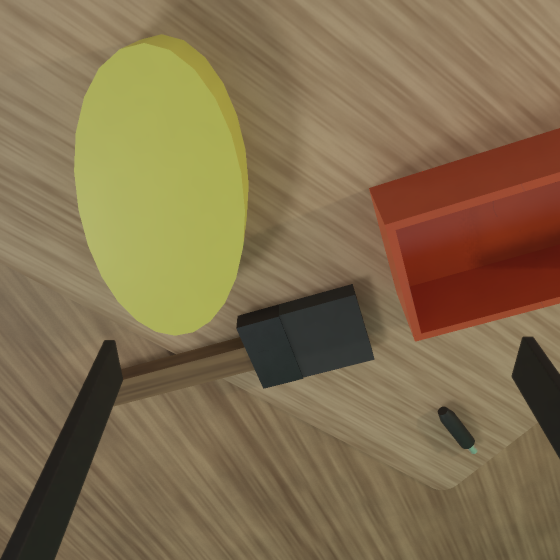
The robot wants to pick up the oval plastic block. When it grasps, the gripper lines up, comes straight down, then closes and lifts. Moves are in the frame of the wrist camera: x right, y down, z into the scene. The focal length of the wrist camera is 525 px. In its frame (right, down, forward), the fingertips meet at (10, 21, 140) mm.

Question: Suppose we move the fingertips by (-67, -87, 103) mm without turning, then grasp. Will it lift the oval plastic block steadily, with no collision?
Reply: Yes.
